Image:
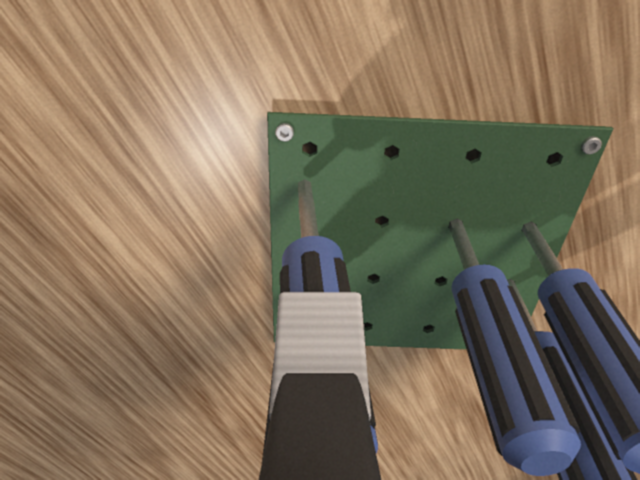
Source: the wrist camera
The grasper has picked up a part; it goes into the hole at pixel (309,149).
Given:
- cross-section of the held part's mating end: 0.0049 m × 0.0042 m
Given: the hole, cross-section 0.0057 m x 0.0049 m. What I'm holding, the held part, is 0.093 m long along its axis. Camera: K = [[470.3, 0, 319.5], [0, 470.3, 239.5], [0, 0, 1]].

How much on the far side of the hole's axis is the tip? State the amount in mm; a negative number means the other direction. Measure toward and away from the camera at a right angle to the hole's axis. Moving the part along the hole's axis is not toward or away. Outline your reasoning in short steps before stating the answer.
Tip at x=304, y=185, hole at x=309, y=149
Gap along the axis ≈ 5.0 mm
Pushed straight in, it lands at x=305, y=177
Its miss has a component of 28.7 px farther from the camera
Scale that way ≈ 2.73 px/mm
Offset = 28.7 / 2.73 = 10.5 mm
So: 10.5

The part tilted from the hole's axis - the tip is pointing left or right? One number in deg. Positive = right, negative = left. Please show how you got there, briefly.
Tip at x=304, y=185
30 mm back along its center line: x=310, y=241
If it were straight, that would be at x=299, y=240
The difference has a component of 10.6 px right
At about 3.62 px/mm, that's 10.6 / 3.62 = 2.9 mm
Its back end leans asin(2.9 / 30) = 6° that way, so its tip points left
So: -6

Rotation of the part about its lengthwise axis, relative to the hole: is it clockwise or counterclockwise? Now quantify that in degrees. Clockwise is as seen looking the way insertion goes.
Counterclockwise, 2°
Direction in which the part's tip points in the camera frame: [-0.08, -0.61, 0.79]
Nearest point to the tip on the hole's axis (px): x=309, y=156
